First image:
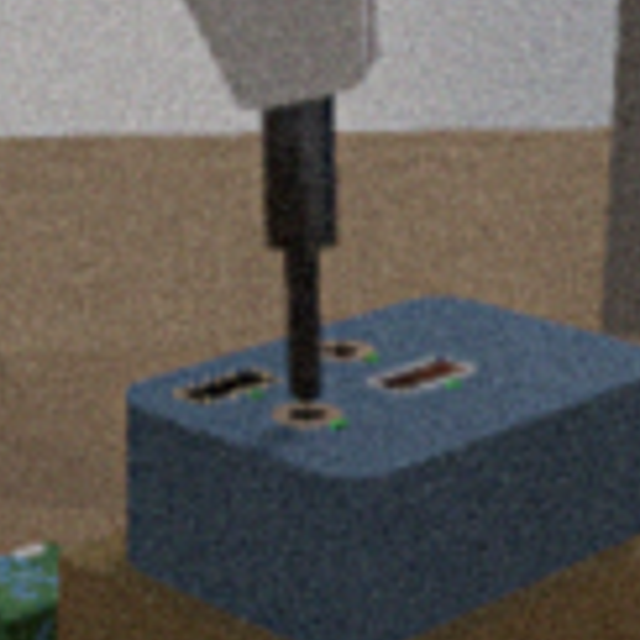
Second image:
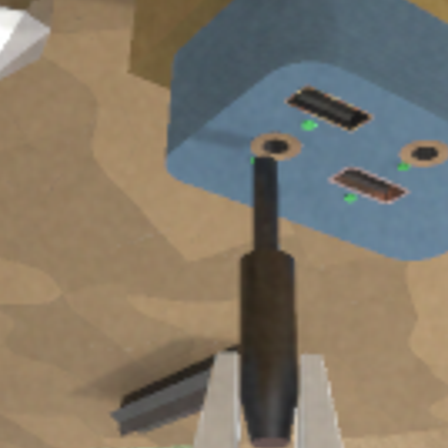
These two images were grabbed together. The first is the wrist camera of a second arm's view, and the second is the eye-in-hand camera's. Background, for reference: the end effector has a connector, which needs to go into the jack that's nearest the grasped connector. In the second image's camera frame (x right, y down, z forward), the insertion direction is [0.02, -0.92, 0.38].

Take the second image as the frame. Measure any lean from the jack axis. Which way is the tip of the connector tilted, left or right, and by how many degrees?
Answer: Left, 2 degrees

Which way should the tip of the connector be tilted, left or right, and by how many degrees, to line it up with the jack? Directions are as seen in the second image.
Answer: Right, 2 degrees

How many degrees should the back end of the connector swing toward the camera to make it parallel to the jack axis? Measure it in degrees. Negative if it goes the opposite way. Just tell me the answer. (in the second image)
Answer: -3

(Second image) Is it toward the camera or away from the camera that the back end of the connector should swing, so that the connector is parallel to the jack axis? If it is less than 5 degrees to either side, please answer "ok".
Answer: ok

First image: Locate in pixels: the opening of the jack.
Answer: [307, 414]

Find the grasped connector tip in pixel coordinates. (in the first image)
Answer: [305, 399]

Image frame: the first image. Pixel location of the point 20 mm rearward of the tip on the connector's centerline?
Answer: [300, 225]

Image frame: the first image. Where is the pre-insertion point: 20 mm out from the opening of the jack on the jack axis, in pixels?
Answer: [309, 244]

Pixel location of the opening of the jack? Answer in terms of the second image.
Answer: [275, 146]

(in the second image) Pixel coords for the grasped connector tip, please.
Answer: [264, 160]

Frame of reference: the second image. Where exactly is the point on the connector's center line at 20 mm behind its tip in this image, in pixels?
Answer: [266, 274]

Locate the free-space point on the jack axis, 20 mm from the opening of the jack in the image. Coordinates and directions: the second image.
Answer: [274, 262]

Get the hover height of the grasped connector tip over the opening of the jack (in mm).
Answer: 2.5

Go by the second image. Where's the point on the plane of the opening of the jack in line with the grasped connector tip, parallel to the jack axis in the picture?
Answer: [264, 146]

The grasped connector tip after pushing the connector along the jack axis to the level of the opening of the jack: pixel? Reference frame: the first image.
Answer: [305, 419]
